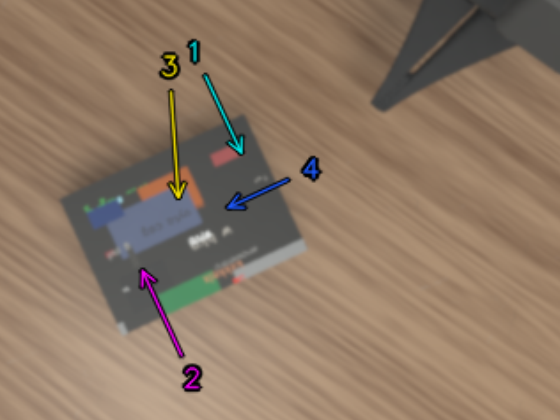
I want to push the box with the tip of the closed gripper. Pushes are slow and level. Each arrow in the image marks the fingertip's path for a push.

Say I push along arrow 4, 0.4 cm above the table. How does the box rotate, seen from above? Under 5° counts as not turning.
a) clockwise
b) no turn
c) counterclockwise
b
